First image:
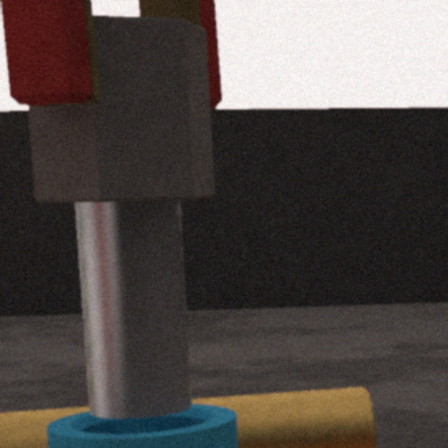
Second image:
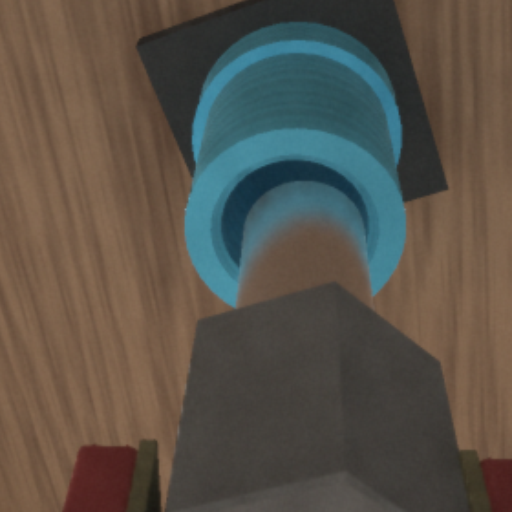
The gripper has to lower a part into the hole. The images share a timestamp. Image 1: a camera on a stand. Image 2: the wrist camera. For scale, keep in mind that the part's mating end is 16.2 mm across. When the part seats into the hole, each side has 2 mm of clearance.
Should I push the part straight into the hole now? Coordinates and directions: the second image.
Yes. It's lined up and straight, so guide it straight in.
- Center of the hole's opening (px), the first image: (143, 419)
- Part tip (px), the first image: (141, 408)
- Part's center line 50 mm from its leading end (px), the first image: (122, 101)
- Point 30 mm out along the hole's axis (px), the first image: (132, 239)
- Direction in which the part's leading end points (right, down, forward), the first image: [0.02, 0.99, 0.14]
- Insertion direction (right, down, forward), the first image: [0.02, 0.99, 0.14]
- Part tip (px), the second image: (303, 235)
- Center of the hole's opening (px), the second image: (294, 232)
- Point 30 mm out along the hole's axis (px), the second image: (291, 360)
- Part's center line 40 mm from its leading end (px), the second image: (305, 428)
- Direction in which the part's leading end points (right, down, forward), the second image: [0.07, -0.51, 0.86]
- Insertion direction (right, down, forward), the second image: [0.08, -0.51, 0.86]
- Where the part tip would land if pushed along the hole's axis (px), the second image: (303, 228)
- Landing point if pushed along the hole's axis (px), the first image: (142, 421)
